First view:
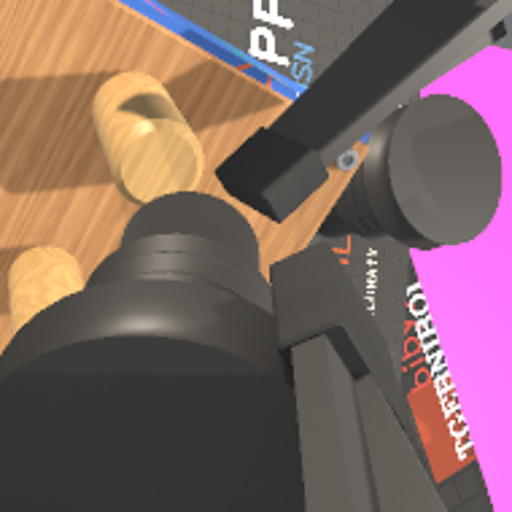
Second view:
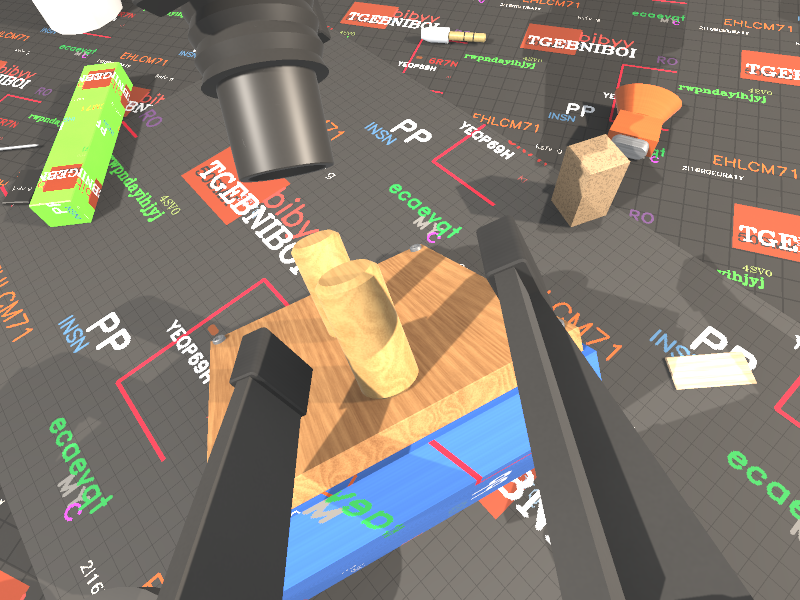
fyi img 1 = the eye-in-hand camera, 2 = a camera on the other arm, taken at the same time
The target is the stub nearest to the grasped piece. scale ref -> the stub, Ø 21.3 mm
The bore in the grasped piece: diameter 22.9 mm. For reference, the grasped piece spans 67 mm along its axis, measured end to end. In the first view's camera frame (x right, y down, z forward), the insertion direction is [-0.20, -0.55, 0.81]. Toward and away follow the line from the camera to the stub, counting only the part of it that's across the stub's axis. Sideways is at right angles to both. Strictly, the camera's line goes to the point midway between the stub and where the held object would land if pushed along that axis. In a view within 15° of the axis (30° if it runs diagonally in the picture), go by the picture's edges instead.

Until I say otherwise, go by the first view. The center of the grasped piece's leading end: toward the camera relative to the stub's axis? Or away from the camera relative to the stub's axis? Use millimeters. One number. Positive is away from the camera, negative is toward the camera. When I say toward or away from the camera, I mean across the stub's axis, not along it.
5.7
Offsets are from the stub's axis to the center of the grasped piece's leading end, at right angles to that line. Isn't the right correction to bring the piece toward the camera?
Yes
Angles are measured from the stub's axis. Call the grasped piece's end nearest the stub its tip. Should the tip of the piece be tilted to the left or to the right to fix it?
The tip should be tilted to the left.
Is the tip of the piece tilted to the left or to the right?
The tip is tilted to the right.
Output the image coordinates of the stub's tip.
(159, 168)
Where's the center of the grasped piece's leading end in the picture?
(189, 255)
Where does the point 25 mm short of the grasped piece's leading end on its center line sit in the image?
(178, 324)
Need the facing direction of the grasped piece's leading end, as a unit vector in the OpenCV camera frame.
[0.08, -0.60, 0.80]
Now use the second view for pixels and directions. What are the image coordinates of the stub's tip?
(344, 272)
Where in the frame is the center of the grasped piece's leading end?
(287, 173)
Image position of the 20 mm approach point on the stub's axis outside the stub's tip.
(318, 212)
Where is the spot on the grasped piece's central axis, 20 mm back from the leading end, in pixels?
(271, 100)
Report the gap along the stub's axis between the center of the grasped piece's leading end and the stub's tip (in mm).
32.9 mm
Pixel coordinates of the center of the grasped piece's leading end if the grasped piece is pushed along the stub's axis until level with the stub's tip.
(331, 272)
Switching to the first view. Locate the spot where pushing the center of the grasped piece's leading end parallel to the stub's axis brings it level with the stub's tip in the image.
(160, 193)
